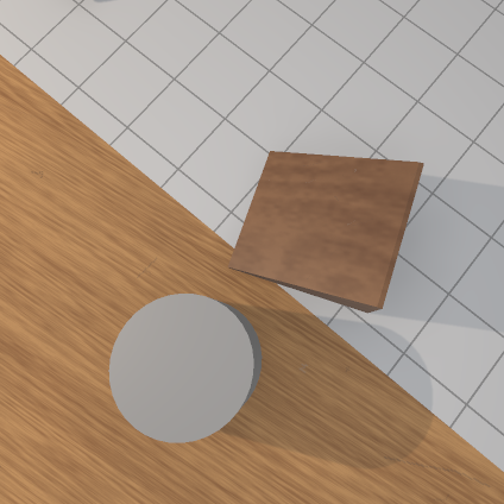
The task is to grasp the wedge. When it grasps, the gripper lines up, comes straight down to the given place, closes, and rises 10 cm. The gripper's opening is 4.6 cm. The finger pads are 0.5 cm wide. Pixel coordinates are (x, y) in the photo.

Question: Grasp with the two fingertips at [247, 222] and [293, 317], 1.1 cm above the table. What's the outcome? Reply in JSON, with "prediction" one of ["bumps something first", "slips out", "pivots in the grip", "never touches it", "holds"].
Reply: {"prediction": "slips out"}
